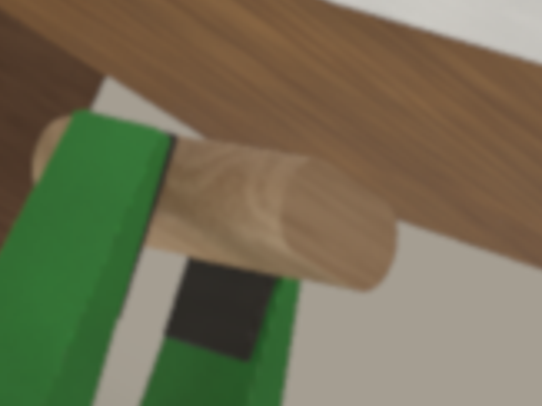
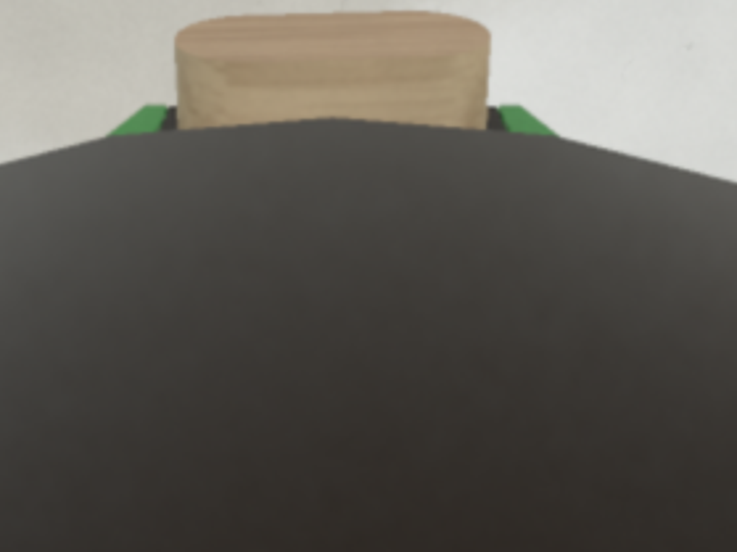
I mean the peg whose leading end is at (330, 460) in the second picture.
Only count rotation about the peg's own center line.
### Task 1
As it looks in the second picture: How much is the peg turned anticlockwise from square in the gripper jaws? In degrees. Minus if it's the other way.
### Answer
6
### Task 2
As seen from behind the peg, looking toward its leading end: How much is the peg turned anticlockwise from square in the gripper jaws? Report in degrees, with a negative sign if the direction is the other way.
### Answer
6
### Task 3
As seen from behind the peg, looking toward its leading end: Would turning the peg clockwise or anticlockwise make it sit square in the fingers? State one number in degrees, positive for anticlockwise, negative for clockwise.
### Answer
-6
